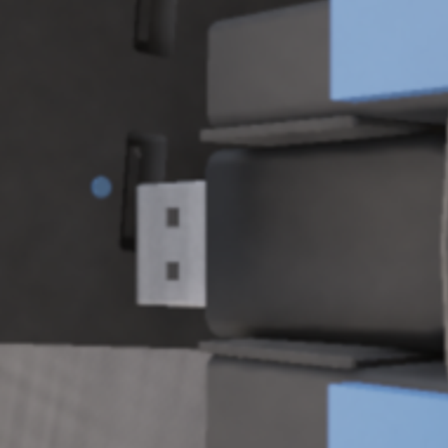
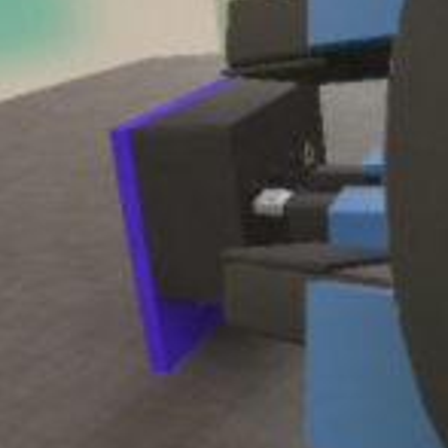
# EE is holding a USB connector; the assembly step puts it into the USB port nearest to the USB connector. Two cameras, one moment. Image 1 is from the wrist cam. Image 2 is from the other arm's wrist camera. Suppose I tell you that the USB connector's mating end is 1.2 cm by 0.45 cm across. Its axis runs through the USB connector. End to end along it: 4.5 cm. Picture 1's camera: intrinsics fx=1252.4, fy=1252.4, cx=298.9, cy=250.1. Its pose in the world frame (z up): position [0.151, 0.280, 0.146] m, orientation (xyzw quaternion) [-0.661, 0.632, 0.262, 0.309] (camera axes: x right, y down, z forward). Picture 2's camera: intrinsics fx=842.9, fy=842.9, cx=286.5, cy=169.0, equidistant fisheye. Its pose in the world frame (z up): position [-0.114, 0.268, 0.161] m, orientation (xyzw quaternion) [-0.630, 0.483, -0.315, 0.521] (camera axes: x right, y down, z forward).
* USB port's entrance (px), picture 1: [143, 192]
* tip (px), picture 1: [153, 244]
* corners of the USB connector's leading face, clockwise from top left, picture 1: [136, 185], [170, 187], [170, 302], [136, 303]
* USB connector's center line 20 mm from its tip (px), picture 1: [292, 243]
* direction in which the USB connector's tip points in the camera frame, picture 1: [-0.72, 0.00, 0.69]
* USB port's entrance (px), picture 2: [256, 199]
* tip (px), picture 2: [259, 201]
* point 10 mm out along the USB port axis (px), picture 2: [281, 199]
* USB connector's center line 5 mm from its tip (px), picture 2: [272, 202]
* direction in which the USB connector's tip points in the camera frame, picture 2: [-0.95, -0.05, 0.32]
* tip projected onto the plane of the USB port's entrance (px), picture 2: [250, 201]
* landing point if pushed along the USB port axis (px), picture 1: [132, 244]
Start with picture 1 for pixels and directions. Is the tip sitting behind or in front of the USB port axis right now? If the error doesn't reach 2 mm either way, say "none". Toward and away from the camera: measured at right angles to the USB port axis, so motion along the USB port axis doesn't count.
none
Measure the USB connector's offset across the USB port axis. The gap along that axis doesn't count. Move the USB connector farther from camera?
Yes
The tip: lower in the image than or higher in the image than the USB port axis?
lower
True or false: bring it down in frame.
False
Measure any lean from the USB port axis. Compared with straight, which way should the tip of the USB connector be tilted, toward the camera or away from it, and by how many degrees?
Away from the camera, 4°
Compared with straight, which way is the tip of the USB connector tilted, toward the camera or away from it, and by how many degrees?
Toward the camera, 4°
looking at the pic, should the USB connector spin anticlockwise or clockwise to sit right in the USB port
clockwise
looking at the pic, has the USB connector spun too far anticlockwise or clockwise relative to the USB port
anticlockwise
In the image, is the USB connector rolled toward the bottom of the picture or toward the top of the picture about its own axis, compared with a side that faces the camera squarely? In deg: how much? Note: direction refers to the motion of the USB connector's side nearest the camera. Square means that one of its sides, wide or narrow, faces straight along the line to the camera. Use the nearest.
up, 1 deg
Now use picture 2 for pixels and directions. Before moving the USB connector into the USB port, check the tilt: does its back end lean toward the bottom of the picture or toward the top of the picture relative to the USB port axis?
down
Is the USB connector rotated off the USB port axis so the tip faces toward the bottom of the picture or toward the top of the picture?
up
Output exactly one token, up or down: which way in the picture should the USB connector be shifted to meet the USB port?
up
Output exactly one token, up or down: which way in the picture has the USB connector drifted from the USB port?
down
